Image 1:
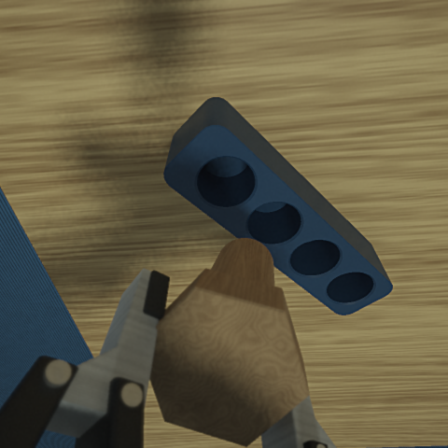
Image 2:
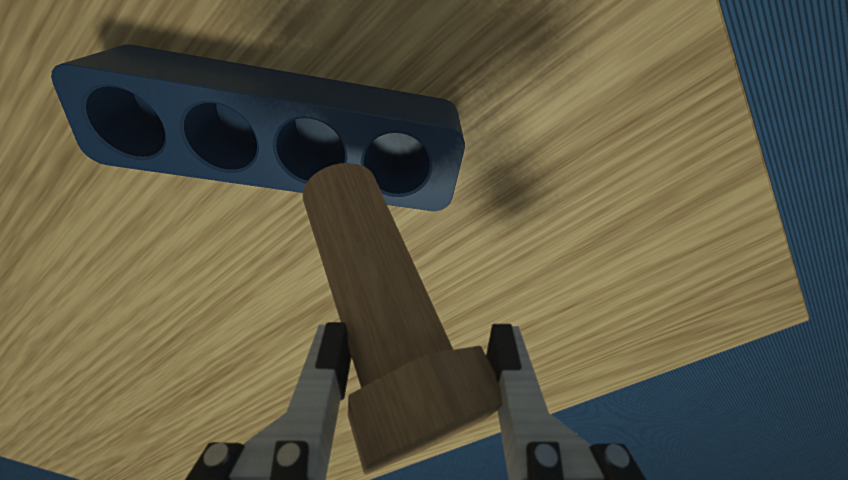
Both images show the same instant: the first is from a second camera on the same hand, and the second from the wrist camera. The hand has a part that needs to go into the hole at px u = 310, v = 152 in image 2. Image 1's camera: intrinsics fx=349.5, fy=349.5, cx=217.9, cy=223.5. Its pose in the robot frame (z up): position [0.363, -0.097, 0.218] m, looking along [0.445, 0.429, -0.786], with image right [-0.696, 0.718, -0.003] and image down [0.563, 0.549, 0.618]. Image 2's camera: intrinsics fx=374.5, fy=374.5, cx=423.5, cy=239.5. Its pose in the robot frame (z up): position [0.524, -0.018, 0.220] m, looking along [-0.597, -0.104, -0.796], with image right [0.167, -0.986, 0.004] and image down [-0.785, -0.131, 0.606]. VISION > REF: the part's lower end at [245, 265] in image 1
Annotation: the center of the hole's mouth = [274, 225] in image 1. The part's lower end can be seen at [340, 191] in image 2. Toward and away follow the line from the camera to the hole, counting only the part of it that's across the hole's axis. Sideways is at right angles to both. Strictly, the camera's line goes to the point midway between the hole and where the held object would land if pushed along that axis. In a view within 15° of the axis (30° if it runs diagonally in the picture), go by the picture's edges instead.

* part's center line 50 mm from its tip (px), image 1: [236, 302]
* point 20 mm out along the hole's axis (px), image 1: [278, 246]
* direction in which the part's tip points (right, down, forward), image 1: [0.14, -0.16, 0.98]
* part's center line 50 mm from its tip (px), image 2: [381, 299]
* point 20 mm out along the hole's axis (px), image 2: [300, 171]
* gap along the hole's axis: 45.7 mm
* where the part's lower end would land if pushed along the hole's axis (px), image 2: [356, 144]
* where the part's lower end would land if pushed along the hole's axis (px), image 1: [240, 212]
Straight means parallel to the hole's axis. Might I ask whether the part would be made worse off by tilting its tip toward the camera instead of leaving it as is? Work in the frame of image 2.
Yes
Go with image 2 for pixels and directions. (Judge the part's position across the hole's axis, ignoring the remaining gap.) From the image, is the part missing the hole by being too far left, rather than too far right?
No
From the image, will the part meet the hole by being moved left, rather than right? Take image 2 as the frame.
Yes
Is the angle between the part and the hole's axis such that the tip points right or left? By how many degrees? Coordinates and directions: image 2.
left, 29°
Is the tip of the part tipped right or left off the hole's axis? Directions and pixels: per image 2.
left
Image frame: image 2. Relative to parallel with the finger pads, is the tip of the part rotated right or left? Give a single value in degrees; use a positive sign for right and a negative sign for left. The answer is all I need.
-23
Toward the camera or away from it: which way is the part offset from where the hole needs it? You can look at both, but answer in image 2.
Toward
